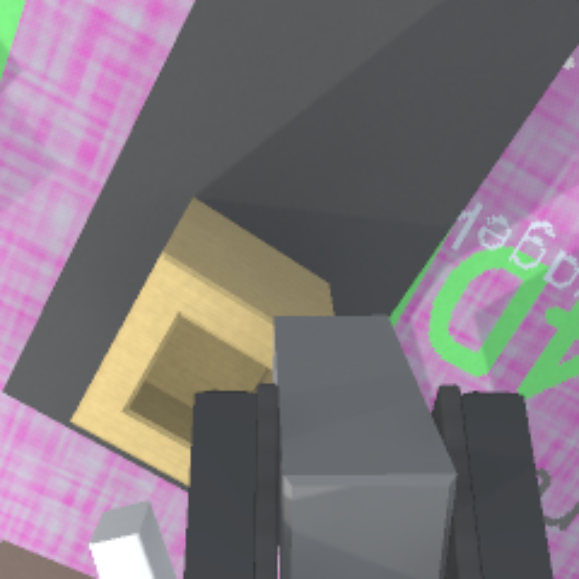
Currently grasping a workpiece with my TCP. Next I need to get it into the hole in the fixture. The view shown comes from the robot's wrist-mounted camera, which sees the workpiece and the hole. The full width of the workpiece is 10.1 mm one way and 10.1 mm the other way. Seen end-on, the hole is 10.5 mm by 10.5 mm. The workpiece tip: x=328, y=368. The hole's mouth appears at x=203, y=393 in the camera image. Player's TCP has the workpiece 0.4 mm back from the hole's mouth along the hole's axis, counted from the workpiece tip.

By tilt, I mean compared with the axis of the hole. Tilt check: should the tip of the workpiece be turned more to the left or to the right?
right

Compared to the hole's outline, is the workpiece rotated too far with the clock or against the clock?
against

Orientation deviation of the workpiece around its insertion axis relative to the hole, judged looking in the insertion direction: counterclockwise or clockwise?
counterclockwise

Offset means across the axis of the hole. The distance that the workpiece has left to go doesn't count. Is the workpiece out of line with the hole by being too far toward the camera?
Yes

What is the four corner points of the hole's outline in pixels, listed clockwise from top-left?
x=180, y=317, x=280, y=376, x=223, y=463, x=127, y=410

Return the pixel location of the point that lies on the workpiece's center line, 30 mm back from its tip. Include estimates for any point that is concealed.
x=363, y=537

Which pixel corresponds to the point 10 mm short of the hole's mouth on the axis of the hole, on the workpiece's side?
x=193, y=436

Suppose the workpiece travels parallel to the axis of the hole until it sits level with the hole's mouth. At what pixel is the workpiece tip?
x=328, y=366

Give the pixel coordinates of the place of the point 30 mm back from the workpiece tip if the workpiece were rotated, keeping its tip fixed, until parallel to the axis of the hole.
x=348, y=528
